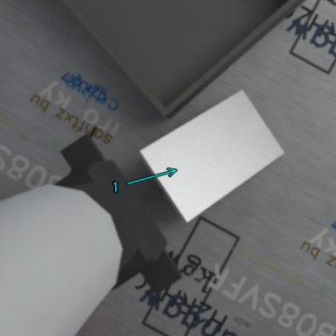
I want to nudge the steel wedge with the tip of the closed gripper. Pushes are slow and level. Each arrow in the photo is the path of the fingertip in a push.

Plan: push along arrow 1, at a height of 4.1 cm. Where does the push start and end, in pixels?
From (127, 183) to (175, 170)

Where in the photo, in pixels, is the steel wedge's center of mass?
(201, 162)

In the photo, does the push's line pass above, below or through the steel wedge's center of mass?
Through it

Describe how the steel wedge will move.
It slides along with almost no turn.
